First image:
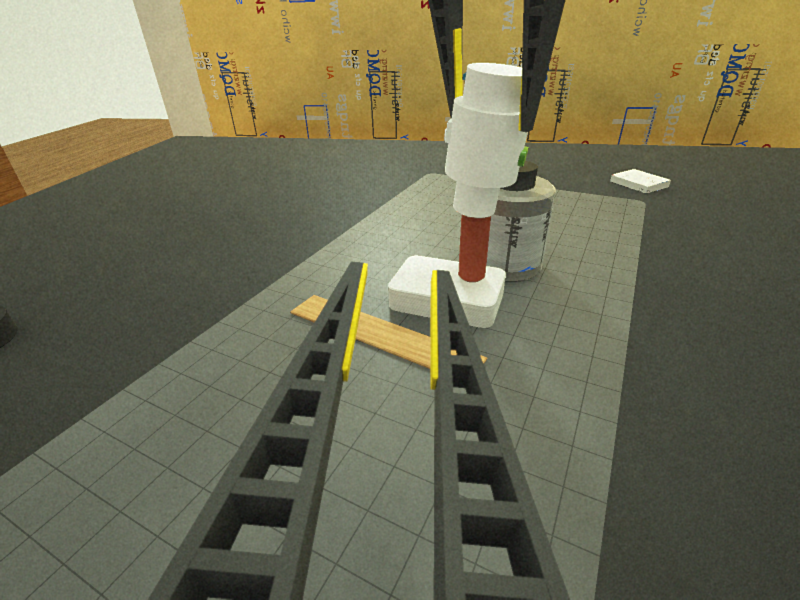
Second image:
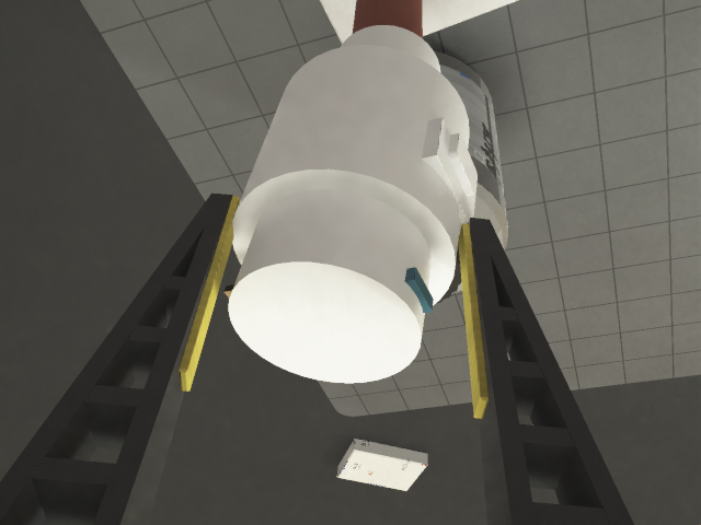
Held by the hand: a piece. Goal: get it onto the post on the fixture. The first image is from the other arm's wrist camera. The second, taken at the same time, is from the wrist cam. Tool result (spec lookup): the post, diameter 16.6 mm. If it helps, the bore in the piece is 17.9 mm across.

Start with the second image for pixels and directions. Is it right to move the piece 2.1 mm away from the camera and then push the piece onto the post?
No. Swing the piece's back end 6 degrees right, pivoting on its leading end. Then make that move, and guide it straight on.
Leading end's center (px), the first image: (473,208)
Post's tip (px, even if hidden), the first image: (476,212)
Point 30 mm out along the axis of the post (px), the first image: (480,158)
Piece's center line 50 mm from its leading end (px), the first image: (491,113)
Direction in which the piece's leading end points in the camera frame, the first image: [-0.07, 0.79, 0.60]
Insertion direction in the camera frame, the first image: [0.03, 0.83, 0.56]
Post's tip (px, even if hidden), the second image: (385,73)
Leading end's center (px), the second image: (387,73)
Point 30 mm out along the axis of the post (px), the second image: (380,158)
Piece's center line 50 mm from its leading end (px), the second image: (346,237)
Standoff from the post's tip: 3.1 mm
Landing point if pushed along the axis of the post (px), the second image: (387,65)
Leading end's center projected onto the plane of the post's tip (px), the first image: (473,213)
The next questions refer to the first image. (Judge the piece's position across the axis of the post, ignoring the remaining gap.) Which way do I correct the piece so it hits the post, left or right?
right
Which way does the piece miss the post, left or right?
left
